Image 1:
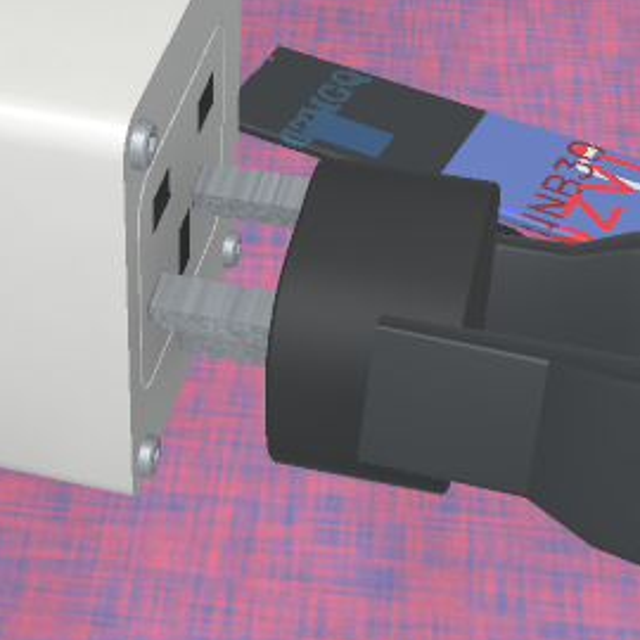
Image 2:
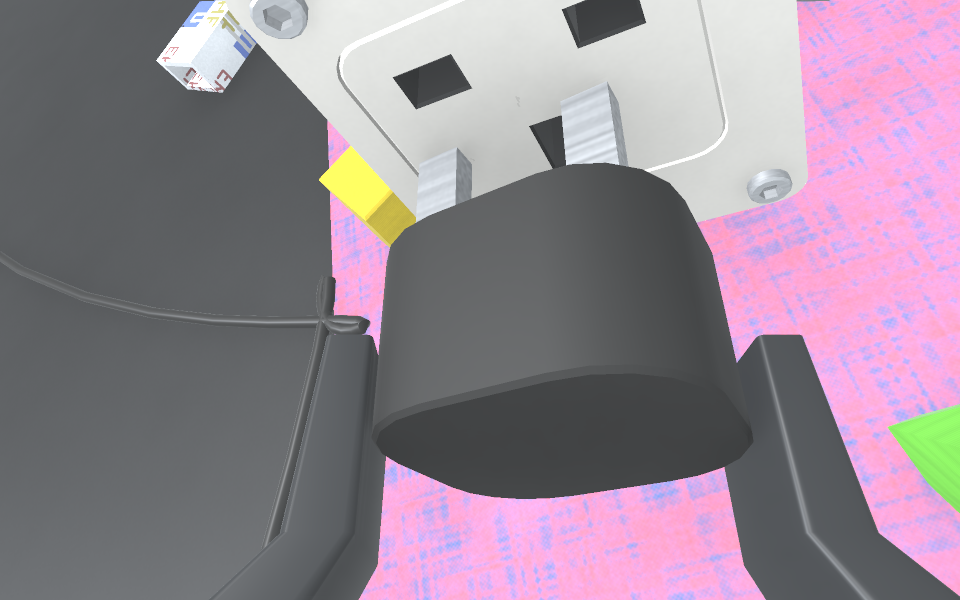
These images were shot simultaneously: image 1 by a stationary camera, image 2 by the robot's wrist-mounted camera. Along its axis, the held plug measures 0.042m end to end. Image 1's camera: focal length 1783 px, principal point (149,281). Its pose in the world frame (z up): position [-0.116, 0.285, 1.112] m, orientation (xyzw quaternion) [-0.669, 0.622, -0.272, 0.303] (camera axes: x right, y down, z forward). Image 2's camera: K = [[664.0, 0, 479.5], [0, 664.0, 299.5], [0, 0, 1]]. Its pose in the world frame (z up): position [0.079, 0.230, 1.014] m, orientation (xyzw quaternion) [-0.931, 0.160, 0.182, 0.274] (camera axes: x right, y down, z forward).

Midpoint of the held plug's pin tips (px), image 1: (178,287)
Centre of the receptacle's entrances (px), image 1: (184,204)
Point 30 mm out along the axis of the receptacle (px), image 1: (398,242)
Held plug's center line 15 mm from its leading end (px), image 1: (282,305)
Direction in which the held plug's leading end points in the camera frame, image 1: [-0.96, -0.17, 0.23]
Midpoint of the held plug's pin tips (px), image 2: (544,172)
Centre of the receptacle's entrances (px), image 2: (542,105)
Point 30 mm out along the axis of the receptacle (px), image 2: (558,306)
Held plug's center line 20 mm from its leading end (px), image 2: (552,288)
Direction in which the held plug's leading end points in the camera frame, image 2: [0.00, -0.85, 0.52]
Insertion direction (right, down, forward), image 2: [-0.01, -0.86, 0.50]
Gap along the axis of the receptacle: 0.4 mm
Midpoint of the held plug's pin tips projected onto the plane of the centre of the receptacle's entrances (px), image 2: (544,170)
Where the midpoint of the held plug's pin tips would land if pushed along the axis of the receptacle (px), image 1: (176,287)
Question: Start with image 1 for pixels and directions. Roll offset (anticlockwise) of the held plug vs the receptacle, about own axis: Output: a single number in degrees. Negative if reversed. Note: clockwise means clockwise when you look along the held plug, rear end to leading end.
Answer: 6
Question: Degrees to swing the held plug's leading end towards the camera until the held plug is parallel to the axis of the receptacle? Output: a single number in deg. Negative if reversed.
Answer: 1
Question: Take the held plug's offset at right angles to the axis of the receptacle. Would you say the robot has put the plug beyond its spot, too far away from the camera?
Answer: Yes
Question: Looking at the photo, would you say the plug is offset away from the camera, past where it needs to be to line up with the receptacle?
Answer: Yes
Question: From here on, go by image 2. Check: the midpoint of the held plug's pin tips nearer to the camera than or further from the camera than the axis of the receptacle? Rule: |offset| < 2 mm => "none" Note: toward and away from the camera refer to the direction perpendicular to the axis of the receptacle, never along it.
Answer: Further
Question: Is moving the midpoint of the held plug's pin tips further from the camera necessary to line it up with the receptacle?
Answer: No
